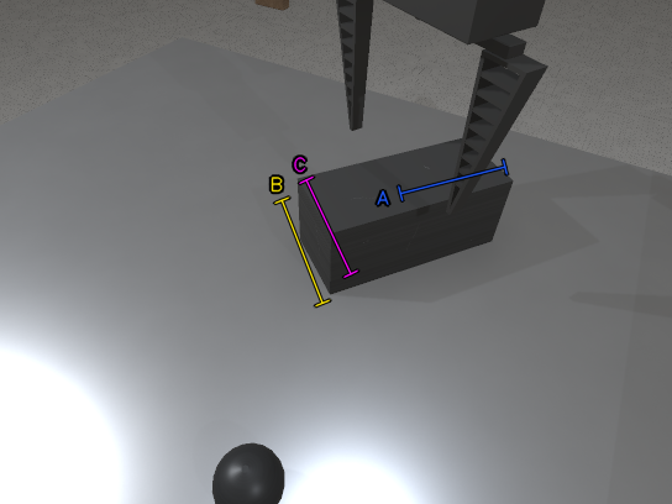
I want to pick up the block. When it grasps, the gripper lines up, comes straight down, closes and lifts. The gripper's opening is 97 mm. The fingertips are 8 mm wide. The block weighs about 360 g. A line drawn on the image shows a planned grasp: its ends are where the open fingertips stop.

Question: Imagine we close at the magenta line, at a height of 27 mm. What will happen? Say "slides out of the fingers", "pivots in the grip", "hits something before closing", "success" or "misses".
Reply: success
